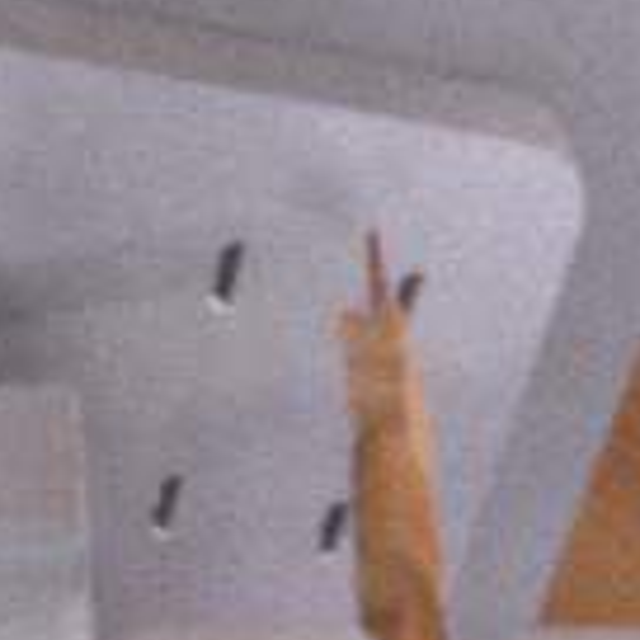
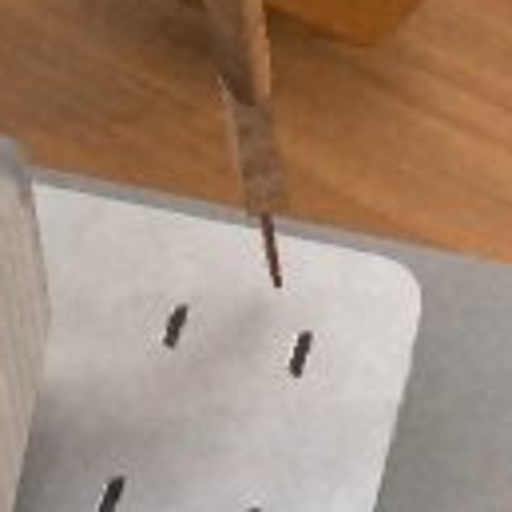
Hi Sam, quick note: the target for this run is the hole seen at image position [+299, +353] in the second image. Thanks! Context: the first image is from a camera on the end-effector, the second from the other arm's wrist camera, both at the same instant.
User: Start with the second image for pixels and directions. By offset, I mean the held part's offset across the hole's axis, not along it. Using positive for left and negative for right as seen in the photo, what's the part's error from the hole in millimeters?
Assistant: +2.2 mm
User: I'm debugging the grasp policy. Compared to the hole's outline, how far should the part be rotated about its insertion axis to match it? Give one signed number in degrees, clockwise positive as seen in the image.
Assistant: 27°
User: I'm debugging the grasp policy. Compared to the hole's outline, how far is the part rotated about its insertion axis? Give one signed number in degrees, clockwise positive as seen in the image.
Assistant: -27°
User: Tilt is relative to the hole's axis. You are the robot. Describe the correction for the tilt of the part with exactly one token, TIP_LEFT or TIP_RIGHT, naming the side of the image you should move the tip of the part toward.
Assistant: TIP_LEFT
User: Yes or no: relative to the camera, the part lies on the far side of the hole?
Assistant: Yes
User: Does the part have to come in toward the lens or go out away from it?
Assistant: in
